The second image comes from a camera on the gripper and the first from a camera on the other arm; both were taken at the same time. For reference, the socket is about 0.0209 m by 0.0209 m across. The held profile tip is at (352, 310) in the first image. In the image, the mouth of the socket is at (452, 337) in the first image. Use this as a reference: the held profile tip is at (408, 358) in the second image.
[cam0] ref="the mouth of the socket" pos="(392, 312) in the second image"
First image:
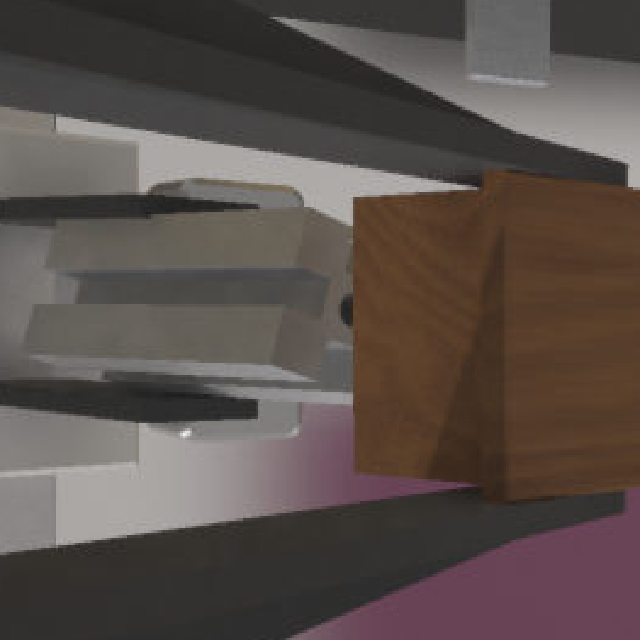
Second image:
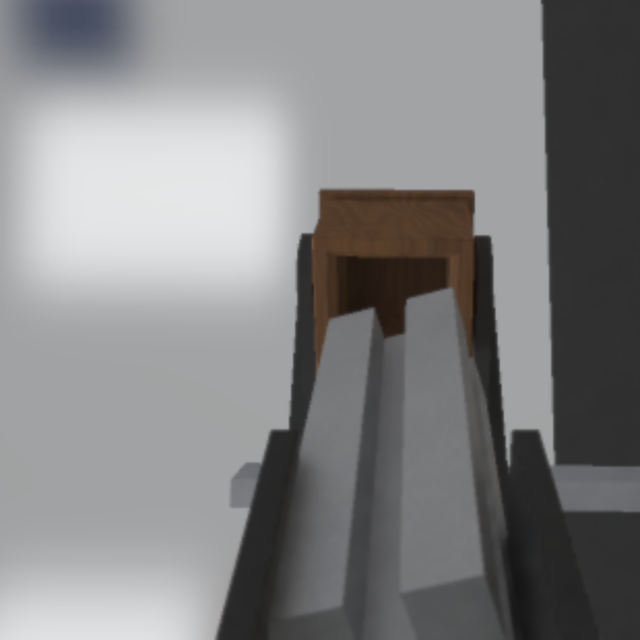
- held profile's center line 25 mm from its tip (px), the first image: (228, 309)
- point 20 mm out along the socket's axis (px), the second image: (388, 370)
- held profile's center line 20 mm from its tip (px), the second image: (407, 438)
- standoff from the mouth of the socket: 20.4 mm
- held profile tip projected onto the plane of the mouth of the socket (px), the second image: (410, 301)
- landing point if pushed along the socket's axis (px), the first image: (467, 310)

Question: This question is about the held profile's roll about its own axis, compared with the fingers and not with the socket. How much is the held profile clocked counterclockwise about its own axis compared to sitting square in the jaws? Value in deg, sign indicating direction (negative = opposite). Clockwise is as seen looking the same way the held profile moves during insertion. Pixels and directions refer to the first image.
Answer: 17

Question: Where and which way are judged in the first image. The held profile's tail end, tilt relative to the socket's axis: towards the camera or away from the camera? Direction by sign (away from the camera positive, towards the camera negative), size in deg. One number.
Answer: -1

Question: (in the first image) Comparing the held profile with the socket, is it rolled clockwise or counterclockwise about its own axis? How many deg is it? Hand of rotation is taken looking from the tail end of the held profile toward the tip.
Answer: 17° counterclockwise

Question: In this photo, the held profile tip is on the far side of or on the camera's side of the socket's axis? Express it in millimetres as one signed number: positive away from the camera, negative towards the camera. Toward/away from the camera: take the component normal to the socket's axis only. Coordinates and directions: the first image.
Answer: 2.5

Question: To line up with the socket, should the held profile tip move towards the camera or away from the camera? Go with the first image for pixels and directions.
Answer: towards

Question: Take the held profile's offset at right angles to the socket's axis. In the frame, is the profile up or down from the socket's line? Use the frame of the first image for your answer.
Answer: It's up from the line in the frame.

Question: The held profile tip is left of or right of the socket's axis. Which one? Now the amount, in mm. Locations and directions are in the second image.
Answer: 3.0 mm right

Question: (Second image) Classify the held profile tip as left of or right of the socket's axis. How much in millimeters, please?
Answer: 3.0 mm right
